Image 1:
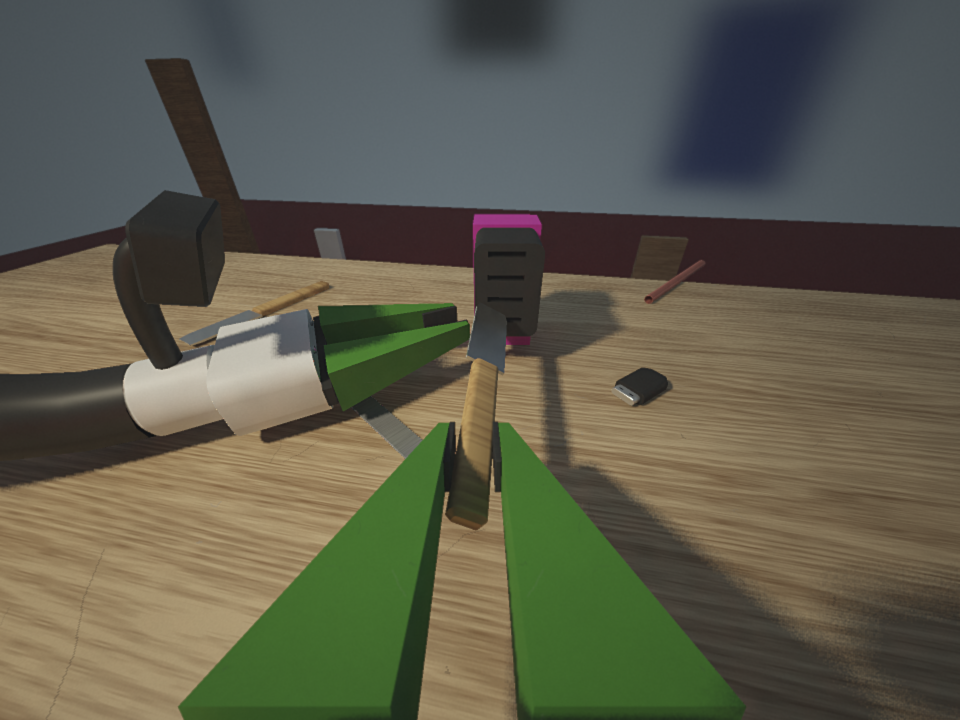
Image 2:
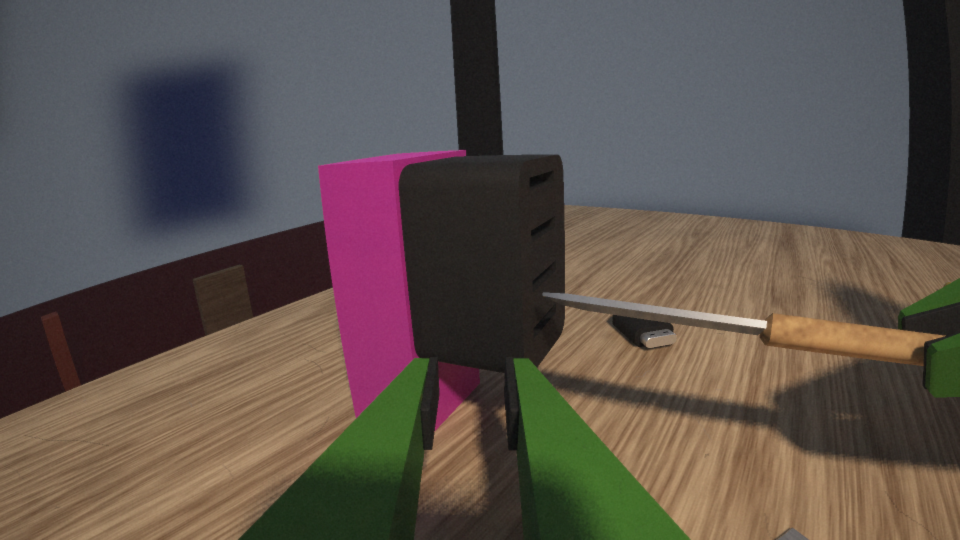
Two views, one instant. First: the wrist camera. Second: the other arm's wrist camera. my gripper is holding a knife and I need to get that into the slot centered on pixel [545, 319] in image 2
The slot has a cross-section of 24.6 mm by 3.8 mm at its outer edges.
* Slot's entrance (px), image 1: (504, 319)
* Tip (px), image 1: (492, 309)
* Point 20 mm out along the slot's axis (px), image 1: (505, 334)
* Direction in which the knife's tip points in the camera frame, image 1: [0.09, -0.59, 0.80]
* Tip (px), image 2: (552, 299)
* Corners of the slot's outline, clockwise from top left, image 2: (556, 302), (556, 312), (533, 339), (533, 328)
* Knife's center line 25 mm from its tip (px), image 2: (631, 310)
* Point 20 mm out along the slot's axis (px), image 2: (603, 326)
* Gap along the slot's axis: 5 mm
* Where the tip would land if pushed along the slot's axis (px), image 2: (536, 297)
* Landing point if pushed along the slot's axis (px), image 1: (492, 305)
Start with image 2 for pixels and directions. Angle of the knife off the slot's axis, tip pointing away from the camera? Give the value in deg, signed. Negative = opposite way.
+3
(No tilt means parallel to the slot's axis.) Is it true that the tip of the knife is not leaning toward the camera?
Yes
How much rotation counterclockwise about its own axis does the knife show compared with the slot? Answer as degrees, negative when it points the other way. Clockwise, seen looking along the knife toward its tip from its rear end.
-28
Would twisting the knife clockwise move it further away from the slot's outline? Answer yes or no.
Yes
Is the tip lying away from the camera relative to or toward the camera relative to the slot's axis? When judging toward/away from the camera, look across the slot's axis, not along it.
Toward
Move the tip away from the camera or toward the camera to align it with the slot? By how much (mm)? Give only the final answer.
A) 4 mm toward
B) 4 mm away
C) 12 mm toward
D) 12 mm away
D
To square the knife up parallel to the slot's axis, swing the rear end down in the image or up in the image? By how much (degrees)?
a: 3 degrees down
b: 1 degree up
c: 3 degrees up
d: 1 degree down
c
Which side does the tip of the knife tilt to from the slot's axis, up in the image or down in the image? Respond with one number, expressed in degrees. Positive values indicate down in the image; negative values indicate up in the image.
-3
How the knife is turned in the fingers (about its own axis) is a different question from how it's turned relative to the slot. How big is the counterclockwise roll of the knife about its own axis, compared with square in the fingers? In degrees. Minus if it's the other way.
-28
